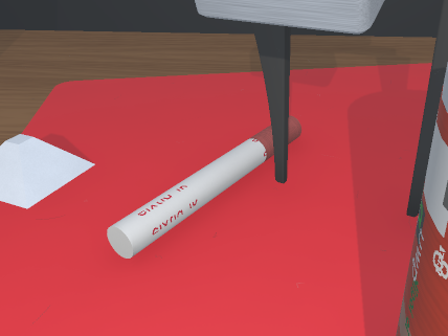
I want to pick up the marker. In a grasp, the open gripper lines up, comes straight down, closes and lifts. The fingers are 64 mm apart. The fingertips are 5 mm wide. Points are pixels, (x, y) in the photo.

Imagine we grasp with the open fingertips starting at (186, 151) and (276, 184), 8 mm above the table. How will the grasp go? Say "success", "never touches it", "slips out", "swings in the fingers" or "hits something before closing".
success
